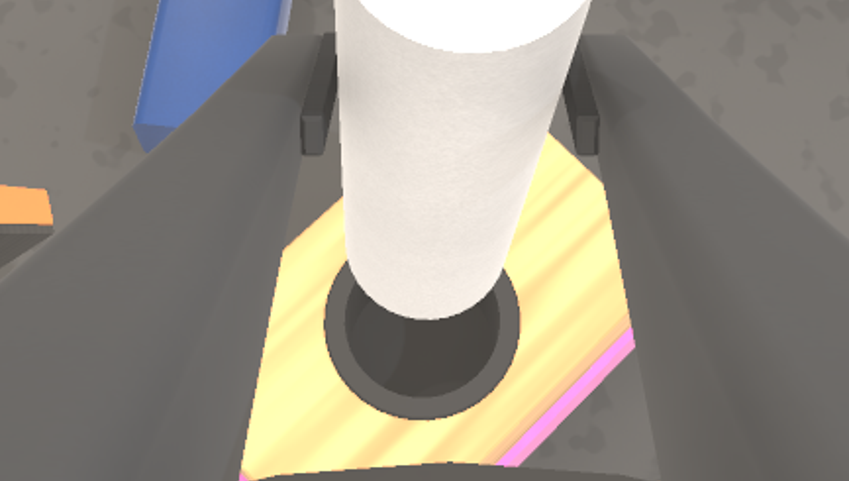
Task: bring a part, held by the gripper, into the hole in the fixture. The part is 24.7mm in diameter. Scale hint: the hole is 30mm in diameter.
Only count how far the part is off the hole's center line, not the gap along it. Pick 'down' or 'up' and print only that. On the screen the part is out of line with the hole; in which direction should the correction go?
up

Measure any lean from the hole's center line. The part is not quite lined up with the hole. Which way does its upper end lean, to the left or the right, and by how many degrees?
To the right, 2°

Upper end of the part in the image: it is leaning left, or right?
right
